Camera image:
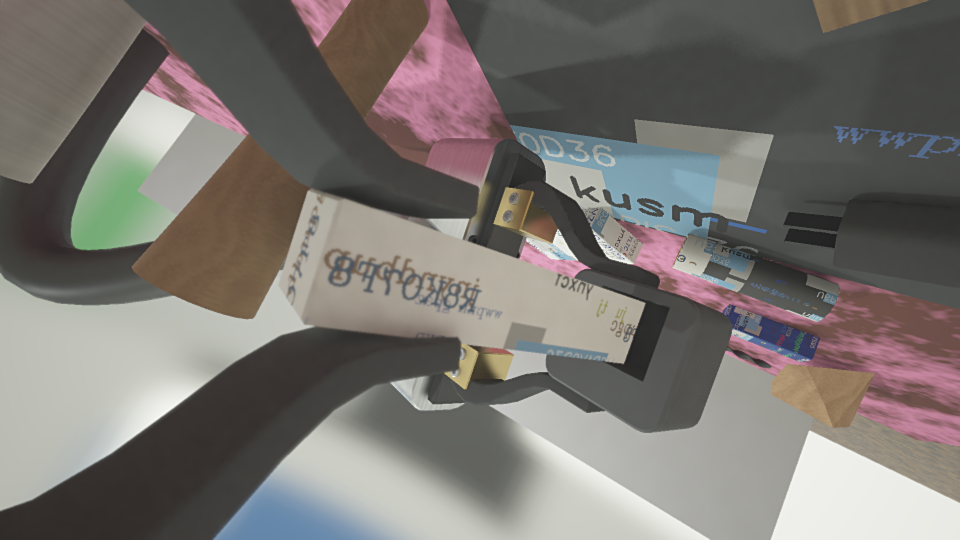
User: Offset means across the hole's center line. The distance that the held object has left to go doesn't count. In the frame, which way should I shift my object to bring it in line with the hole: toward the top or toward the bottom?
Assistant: bottom

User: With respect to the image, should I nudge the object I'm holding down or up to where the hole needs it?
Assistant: down

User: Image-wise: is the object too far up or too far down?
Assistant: Too far up

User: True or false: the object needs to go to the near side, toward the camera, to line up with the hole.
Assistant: False

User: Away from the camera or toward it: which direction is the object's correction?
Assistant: Away from the camera.

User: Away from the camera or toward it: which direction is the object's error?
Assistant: Toward the camera.

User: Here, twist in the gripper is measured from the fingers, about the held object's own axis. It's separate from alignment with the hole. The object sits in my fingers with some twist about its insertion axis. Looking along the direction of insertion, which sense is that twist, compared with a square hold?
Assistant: Clockwise

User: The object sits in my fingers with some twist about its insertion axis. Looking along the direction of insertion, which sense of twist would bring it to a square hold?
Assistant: Counterclockwise
